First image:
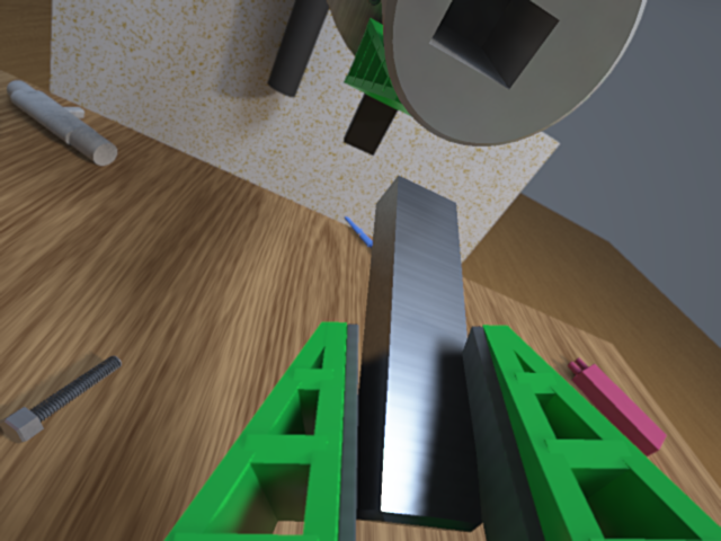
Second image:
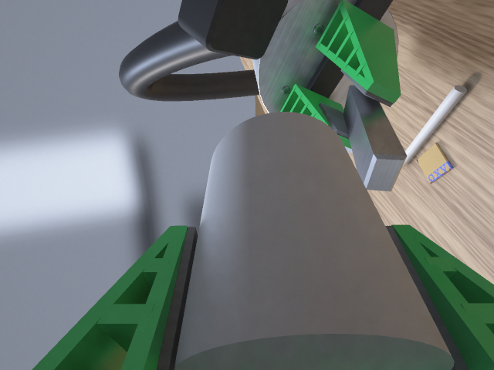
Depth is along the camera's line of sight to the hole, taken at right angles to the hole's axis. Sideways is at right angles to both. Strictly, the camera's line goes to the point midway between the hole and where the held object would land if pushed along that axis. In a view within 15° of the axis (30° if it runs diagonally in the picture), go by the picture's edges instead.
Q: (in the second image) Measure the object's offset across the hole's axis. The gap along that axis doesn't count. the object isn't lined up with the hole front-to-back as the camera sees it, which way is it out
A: back, away from the camera
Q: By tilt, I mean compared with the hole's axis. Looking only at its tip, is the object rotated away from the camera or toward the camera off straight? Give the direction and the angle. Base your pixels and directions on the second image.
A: Toward the camera, 5°
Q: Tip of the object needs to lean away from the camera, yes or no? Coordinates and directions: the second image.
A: Yes
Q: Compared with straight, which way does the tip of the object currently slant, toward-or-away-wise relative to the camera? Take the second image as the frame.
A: Toward the camera
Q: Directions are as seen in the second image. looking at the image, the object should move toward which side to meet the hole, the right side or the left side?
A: the left side
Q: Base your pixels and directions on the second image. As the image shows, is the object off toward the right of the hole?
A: Yes
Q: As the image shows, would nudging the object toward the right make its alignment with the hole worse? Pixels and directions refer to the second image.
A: Yes
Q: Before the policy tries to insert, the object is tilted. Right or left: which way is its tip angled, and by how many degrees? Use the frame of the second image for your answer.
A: Left, 8 degrees
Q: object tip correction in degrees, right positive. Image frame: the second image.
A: 8
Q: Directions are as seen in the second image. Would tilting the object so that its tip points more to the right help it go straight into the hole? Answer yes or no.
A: yes
